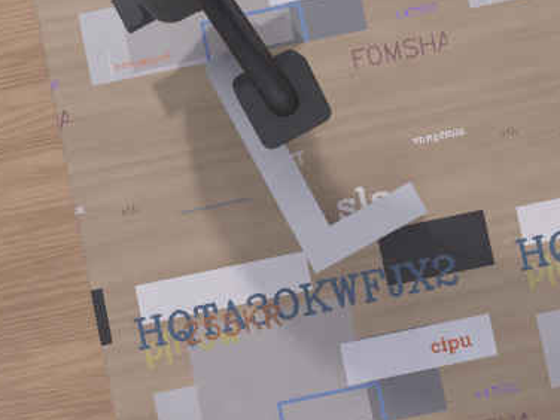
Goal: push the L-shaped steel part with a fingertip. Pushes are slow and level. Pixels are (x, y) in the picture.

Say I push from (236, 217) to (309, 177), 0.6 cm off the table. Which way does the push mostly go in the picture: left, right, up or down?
right

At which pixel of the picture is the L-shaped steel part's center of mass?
(304, 178)

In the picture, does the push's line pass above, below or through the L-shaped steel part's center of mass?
Through it

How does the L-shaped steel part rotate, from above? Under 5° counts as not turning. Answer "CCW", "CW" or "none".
none
